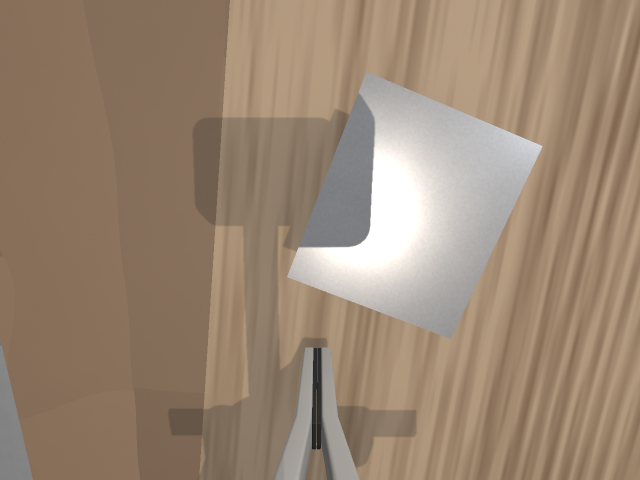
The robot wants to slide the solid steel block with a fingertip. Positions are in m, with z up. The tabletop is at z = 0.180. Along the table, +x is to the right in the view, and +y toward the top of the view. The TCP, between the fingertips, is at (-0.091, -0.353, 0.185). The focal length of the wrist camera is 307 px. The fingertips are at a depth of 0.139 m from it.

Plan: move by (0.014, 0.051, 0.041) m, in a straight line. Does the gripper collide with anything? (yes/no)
yes
